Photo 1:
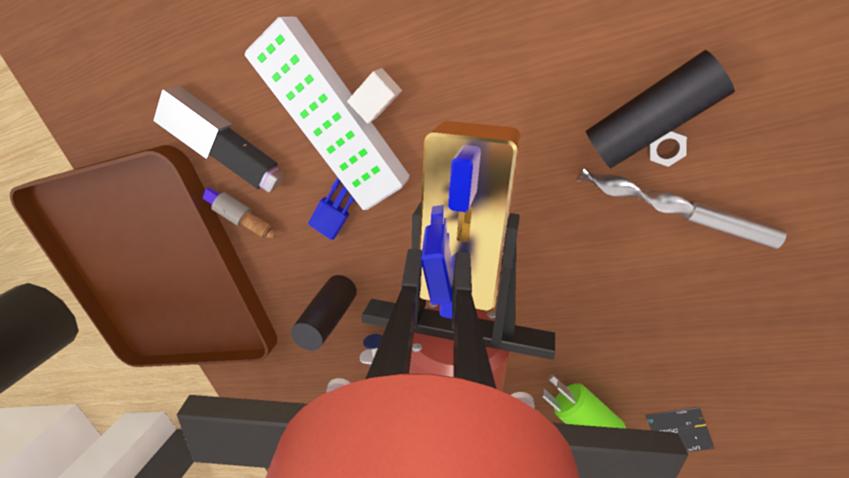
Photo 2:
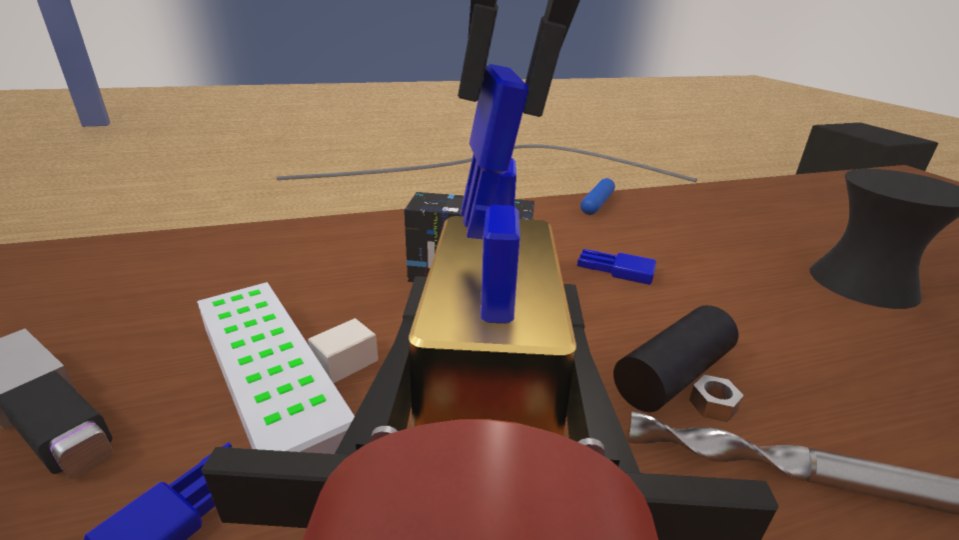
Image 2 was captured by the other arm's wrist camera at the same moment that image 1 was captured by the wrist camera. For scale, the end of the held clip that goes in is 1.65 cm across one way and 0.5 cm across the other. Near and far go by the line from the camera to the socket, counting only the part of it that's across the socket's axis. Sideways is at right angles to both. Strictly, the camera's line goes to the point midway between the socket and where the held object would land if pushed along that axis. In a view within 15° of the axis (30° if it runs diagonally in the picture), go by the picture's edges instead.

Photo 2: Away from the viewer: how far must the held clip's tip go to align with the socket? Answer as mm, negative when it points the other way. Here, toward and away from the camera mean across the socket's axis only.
-4.0

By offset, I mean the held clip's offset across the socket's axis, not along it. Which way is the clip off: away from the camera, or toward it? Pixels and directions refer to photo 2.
away

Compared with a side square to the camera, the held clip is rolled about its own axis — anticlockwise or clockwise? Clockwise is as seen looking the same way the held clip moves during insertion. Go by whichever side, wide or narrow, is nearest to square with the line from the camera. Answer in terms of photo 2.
anticlockwise

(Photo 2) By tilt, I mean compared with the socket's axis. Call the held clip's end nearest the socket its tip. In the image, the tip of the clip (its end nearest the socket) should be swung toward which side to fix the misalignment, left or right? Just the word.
right

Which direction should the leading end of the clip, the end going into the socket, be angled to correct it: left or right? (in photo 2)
right

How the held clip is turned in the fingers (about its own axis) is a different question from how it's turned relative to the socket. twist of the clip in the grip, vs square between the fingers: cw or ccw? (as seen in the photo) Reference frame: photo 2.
ccw

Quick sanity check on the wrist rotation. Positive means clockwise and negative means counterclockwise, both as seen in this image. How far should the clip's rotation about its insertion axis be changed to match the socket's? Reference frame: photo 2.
13.2°

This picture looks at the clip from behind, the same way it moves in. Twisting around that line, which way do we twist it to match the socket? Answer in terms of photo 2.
Clockwise.

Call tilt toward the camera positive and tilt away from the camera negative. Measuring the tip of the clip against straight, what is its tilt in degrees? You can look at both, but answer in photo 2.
-4.7°

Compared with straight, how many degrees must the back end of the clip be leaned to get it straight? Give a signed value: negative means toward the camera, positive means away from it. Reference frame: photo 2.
+4.7°

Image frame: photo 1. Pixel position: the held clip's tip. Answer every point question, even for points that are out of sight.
[440, 221]

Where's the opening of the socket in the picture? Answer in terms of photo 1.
[464, 224]

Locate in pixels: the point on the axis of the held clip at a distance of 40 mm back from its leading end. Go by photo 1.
[437, 275]

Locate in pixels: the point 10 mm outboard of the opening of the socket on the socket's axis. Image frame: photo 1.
[460, 233]

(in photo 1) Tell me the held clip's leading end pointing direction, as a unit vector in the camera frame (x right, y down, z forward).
[0.06, -0.50, 0.87]

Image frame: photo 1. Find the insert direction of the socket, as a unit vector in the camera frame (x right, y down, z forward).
[0.24, -0.41, 0.88]

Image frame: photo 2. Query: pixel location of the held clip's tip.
[471, 226]

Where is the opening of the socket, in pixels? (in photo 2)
[499, 261]

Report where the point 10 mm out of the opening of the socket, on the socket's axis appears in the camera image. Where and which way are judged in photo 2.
[500, 230]

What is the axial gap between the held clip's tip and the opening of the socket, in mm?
9.3 mm

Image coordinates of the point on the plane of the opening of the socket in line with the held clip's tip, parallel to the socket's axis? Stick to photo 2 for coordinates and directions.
[471, 255]

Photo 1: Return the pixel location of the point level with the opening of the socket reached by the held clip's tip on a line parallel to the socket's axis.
[445, 213]
